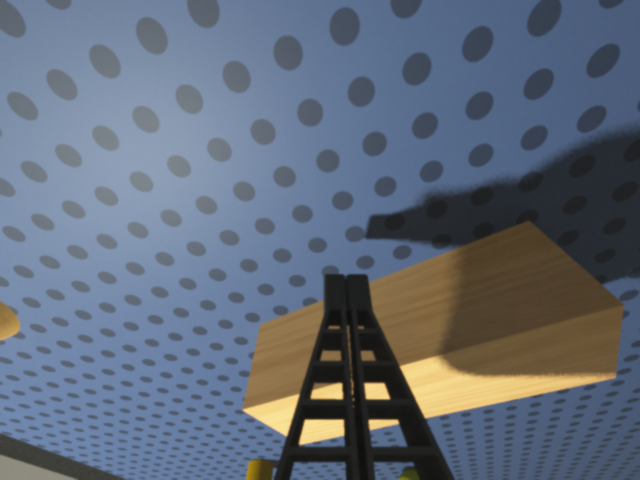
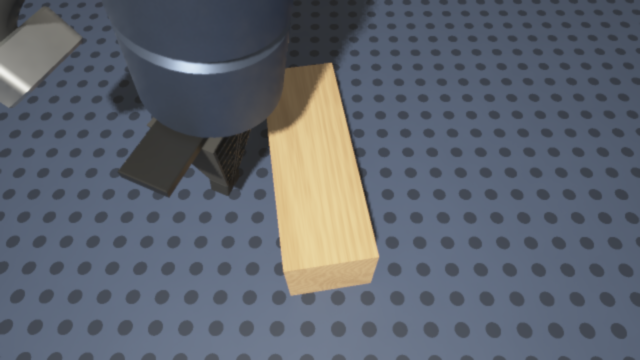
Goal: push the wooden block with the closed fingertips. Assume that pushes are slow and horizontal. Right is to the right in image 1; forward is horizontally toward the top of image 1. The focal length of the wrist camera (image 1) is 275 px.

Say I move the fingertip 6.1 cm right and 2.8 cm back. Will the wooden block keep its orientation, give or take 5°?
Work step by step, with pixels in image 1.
The push goes from (344, 283) to (469, 324).
In image 1, it goes mostly right.
The center of mass is at (401, 345). Projected to the push's height, it's at (403, 354).
The push's line passes above the center of mass.
Pushing right, above the center of mass, turns it clockwise.
Answer: No.

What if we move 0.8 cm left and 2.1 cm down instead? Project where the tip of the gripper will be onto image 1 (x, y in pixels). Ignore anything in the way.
(324, 252)

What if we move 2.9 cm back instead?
(341, 326)

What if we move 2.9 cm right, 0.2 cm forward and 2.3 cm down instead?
(401, 246)

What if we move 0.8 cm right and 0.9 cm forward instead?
(366, 268)
